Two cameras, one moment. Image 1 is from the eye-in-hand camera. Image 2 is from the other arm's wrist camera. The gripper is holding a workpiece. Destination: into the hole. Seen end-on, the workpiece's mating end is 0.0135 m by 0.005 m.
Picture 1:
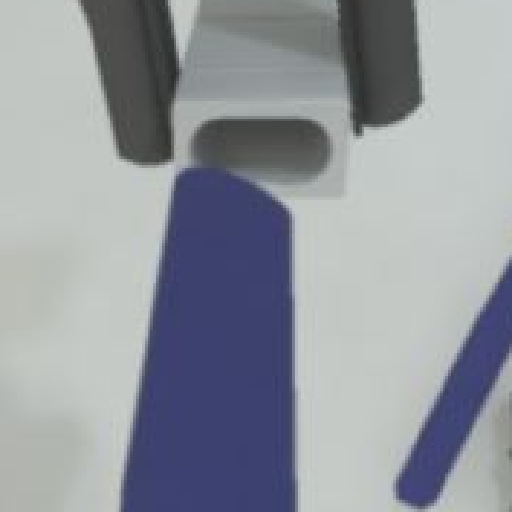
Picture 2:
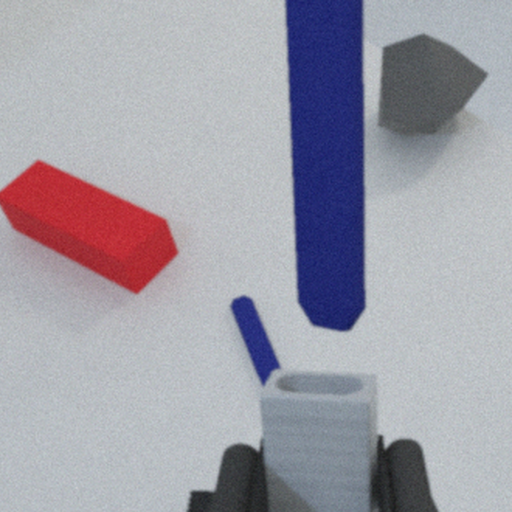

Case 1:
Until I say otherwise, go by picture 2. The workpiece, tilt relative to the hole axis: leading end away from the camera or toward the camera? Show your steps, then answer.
Leading end at (331, 326)
30 mm back along its center line: (327, 149)
If it were straight, that would be at (325, 151)
The difference has a component of 2.1 px away from the camera
At about 1.13 px/mm, that's 2.1 / 1.13 = 1.9 mm
Its tail end leans asin(1.9 / 30) = 4° that way, so its leading end points toward the camera
Answer: Toward
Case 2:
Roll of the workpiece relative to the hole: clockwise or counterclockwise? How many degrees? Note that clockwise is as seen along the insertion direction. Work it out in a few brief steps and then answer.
Across its leading end, its midline runs from (313, 323) to (350, 330)
Matched to the hole, that would run from (309, 326) to (354, 327)
So it's rolled about 26° clockwise
Answer: Clockwise, 26°
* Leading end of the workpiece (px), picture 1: (234, 188)
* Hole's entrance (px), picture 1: (259, 151)
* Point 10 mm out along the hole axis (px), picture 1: (258, 183)
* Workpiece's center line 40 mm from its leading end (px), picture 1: (218, 401)
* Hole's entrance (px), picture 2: (319, 384)
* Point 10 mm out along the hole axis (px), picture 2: (317, 332)
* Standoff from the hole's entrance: 11.2 mm
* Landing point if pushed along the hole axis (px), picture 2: (333, 384)
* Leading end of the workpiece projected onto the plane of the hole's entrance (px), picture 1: (237, 152)
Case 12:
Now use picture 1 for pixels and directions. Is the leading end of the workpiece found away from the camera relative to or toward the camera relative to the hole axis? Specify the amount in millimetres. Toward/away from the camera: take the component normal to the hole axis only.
Away, 0.3 mm
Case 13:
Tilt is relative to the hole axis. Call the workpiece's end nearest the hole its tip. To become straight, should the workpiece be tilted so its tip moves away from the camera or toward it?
It should be tilted so its tip moves away from the camera.
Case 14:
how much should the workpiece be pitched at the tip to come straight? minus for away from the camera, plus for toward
-4°
